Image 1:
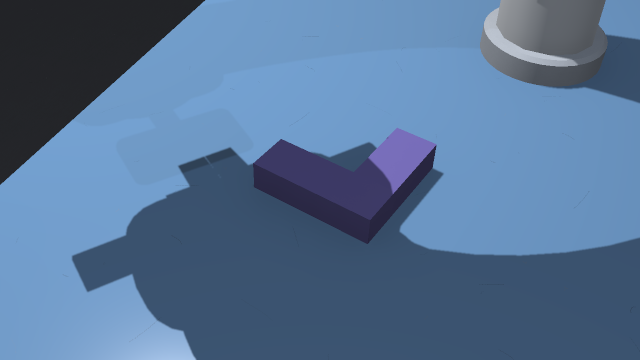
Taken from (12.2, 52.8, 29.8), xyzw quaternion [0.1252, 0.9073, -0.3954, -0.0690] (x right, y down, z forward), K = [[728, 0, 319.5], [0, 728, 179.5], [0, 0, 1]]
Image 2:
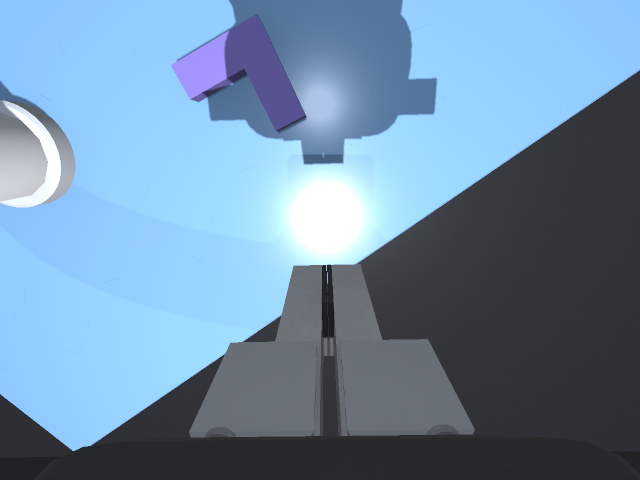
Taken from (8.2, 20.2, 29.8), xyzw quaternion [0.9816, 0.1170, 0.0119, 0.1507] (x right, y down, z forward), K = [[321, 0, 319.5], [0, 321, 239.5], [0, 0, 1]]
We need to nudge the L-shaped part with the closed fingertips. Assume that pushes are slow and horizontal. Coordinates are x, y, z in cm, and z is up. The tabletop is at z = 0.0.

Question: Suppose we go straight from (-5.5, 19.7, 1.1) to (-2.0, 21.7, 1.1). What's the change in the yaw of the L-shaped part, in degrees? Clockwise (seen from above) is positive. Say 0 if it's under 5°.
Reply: 0
